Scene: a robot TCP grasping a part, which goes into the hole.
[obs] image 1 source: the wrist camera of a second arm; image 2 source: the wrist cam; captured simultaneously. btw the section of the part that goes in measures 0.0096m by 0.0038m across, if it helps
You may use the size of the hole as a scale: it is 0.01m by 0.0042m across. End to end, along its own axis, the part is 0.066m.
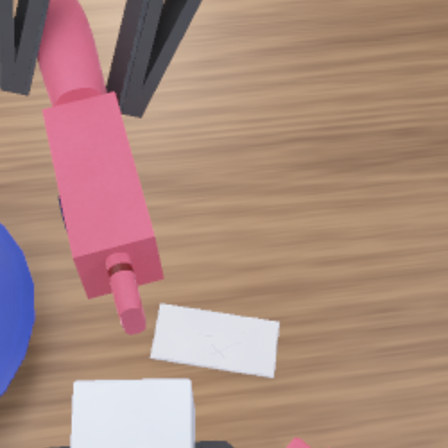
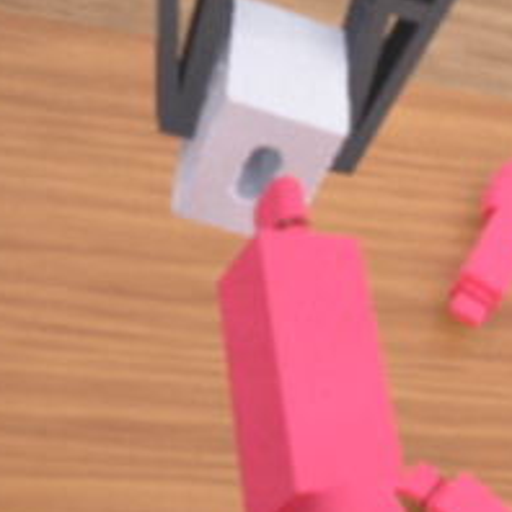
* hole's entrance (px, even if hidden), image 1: (138, 394)
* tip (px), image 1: (133, 321)
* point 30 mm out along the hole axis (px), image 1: (141, 212)
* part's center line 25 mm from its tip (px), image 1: (101, 192)
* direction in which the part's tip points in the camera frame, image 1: [0.25, 0.77, -0.59]
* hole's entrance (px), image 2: (257, 175)
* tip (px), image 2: (275, 193)
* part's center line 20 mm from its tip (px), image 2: (298, 339)
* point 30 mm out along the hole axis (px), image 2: (248, 348)
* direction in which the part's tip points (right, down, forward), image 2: [-0.20, -0.82, 0.53]
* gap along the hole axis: 9.6 mm
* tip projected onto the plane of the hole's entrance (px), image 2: (277, 143)
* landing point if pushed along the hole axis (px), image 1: (132, 386)
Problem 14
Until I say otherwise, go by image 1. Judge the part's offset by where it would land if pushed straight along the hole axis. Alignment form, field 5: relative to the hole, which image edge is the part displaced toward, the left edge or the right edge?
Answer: Left edge
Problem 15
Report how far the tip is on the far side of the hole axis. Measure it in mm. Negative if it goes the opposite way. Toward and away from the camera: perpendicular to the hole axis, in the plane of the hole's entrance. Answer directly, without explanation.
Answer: -6.1
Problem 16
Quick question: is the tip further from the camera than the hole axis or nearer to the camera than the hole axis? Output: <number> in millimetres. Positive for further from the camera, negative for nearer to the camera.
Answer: -6.1
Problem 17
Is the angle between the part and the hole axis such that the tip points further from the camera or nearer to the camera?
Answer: nearer
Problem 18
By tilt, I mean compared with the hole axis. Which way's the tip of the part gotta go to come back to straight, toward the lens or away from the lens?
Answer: Away
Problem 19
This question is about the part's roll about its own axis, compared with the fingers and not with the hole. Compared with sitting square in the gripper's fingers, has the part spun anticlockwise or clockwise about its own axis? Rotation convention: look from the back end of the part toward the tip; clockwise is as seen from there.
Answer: clockwise
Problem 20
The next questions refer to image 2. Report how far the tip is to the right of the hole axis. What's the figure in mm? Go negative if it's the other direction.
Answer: 2.4
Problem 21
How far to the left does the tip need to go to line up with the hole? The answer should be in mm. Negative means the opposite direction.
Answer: 2.4
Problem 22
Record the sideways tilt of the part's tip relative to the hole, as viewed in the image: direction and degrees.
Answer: Left, 10°
